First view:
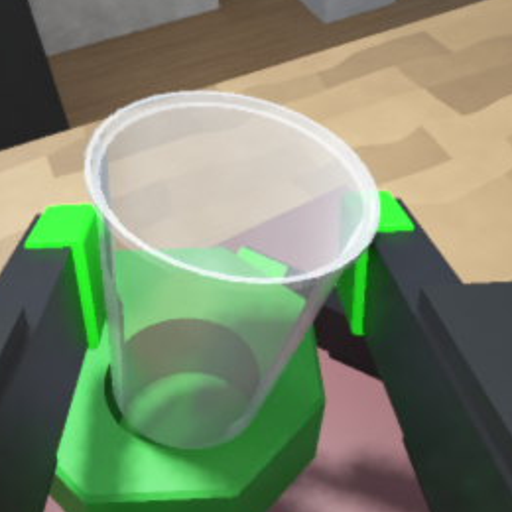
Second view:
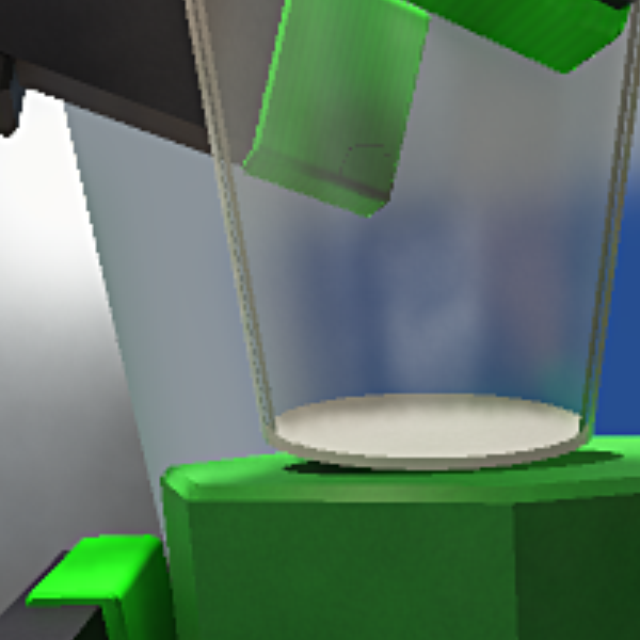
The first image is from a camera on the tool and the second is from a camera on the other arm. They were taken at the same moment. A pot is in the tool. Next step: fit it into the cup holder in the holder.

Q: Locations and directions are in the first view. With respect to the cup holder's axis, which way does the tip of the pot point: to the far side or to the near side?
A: Far side

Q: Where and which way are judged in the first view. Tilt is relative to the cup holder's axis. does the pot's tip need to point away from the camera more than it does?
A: no

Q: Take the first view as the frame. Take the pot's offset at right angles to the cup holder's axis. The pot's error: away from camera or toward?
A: Toward the camera.

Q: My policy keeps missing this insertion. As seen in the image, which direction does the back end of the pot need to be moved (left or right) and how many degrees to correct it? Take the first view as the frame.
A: Left, 10 degrees

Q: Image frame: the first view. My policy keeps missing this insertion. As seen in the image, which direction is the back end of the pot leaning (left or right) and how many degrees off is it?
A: Right, 10 degrees
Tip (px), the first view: (188, 379)
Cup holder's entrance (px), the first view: (182, 377)
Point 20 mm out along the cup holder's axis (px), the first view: (178, 329)
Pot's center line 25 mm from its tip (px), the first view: (203, 319)
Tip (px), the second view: (430, 429)
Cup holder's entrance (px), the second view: (455, 460)
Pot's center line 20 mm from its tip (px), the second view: (426, 253)
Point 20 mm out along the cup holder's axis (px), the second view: (447, 292)
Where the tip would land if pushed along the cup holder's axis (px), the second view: (432, 462)
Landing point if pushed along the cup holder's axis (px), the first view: (189, 388)

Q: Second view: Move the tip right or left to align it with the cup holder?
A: Right

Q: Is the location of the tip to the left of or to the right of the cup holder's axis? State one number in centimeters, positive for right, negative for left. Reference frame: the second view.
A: -0.28
